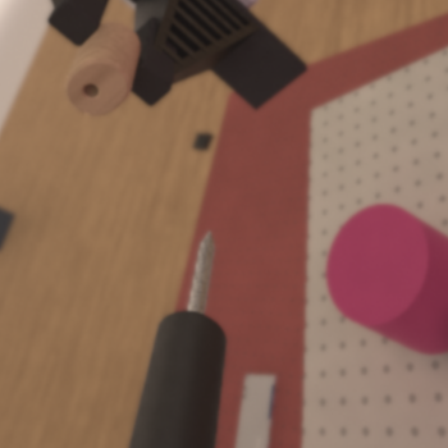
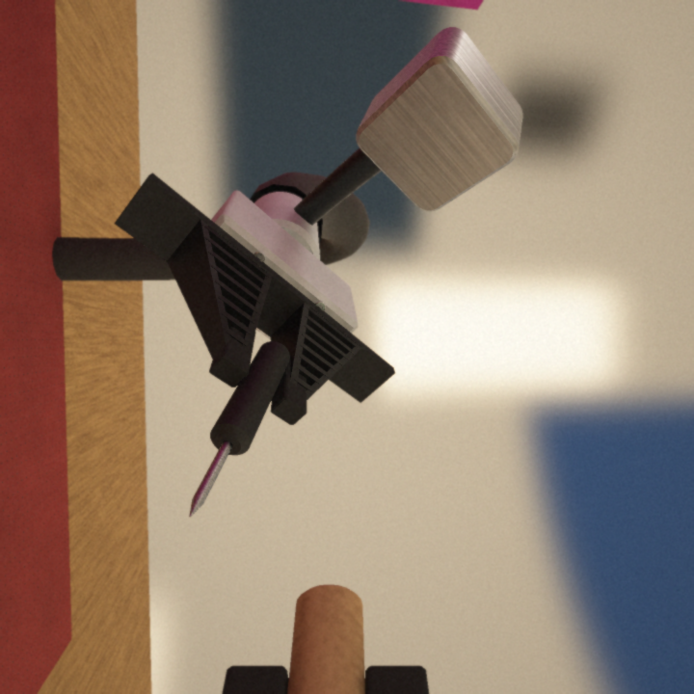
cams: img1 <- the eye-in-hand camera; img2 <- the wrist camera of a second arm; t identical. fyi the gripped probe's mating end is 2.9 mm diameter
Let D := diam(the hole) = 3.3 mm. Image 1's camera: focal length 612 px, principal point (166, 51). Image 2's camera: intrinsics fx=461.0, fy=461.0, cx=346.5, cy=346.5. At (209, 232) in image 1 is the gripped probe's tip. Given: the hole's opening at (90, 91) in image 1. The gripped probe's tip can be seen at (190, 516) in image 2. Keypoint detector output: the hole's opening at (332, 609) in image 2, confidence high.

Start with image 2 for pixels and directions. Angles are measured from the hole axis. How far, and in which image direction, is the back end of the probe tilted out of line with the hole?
8° to the right

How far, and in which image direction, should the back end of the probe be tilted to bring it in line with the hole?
8° to the left

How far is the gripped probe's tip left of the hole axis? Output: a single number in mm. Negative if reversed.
33

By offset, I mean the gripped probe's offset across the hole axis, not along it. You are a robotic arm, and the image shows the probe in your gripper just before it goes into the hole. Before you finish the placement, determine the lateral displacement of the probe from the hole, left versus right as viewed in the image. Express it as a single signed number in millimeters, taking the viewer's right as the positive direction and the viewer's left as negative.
-33 mm

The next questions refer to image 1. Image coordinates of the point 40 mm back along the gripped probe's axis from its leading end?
(176, 421)

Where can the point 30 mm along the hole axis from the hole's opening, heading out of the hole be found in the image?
(58, 185)

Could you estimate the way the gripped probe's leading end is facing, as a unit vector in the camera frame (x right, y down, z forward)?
[0.18, -0.39, 0.90]

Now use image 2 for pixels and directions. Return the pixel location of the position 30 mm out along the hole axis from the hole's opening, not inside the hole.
(335, 488)

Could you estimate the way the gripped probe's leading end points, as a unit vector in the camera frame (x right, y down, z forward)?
[-0.14, 0.50, -0.85]

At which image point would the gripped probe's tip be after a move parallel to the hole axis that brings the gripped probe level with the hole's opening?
(161, 598)

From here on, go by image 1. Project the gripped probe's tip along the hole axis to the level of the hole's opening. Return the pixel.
(210, 170)
